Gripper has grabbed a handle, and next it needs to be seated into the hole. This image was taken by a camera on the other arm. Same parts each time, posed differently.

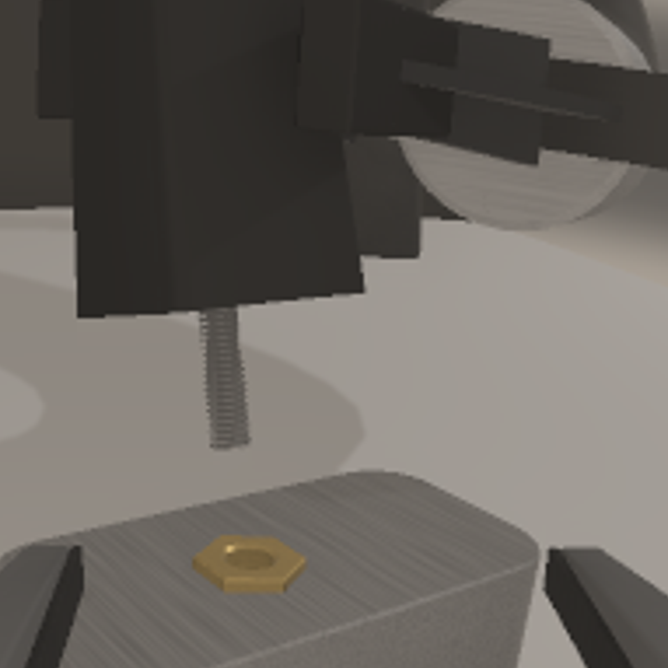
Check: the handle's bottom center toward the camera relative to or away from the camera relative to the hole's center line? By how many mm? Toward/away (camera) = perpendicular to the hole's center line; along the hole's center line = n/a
1.5 mm toward
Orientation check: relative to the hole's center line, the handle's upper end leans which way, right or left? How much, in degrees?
8.4° left
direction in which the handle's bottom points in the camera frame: [0.09, 0.95, 0.28]

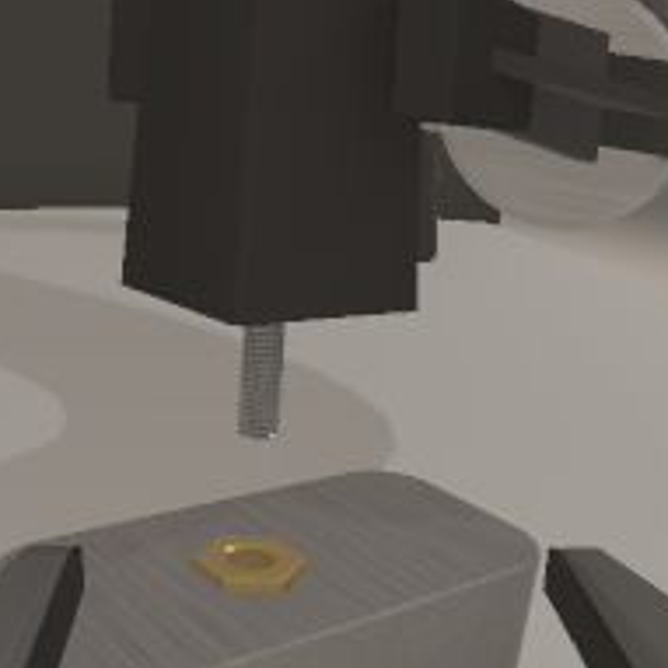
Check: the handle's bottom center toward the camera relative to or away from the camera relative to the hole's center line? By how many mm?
0.0 mm
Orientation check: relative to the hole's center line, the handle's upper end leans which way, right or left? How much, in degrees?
0.0°
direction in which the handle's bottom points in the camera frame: [-0.06, 0.89, 0.44]

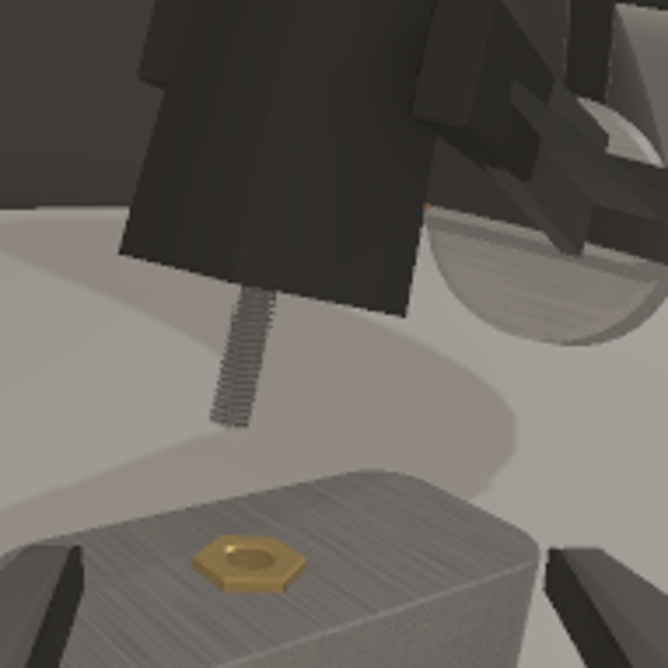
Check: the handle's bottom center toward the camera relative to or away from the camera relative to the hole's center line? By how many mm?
1.6 mm toward
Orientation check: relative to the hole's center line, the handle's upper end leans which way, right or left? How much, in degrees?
9.1° right
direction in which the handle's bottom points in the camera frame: [-0.22, 0.93, 0.30]

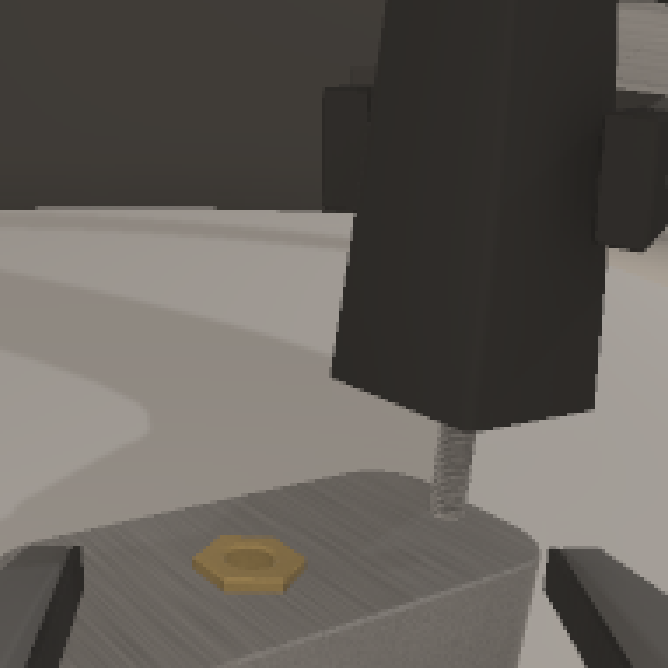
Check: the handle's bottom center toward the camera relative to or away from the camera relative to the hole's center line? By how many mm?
13.7 mm away
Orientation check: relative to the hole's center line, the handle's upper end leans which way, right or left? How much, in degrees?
0.2° left
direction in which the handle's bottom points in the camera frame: [-0.06, 0.90, 0.44]

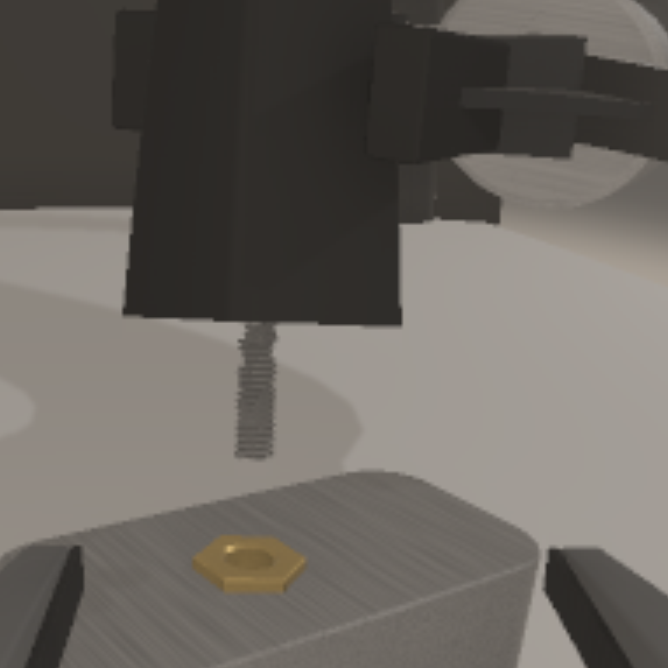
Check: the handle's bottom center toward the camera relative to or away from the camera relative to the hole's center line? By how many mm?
3.2 mm away
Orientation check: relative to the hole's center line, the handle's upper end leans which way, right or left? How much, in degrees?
1.3° left
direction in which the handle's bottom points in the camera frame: [-0.04, 0.97, 0.25]

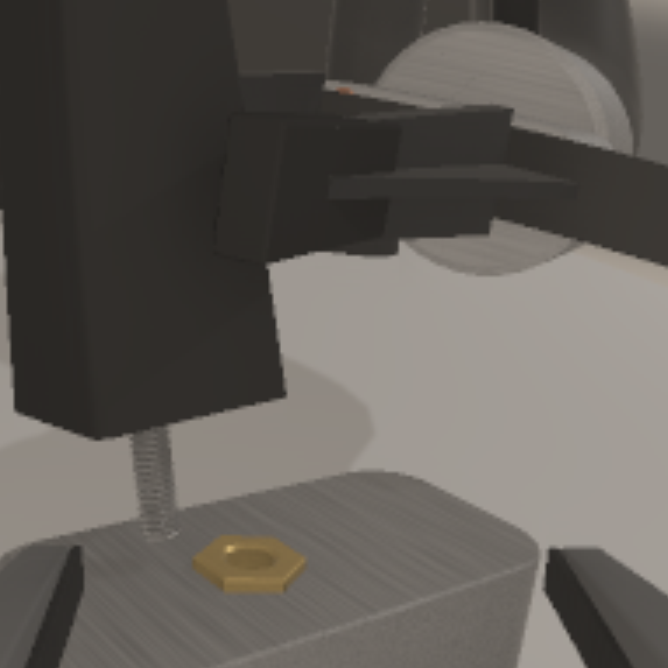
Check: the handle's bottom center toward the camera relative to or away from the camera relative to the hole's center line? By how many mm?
1.4 mm away
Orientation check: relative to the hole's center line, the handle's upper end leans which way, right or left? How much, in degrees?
7.7° left
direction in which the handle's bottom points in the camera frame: [0.08, 0.93, 0.36]

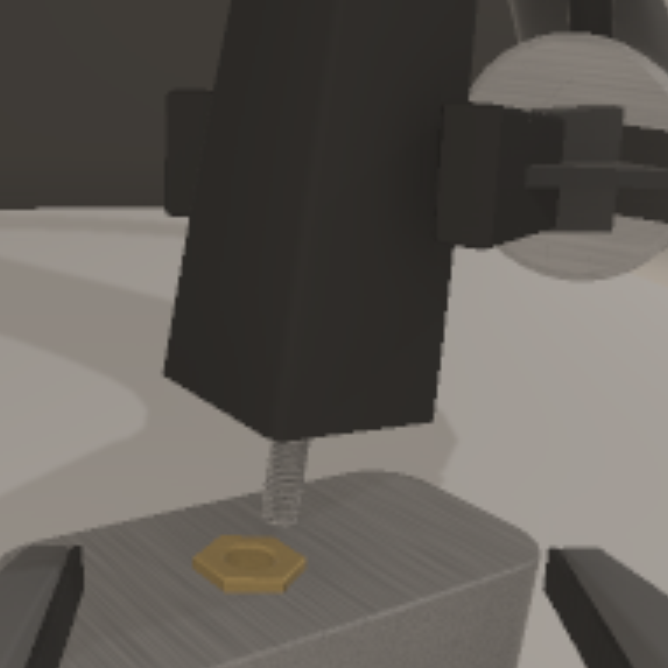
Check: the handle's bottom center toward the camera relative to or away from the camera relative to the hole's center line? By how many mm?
7.7 mm away
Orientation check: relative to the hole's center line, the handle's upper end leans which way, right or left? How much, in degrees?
3.8° right
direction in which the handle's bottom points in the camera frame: [-0.12, 0.88, 0.46]
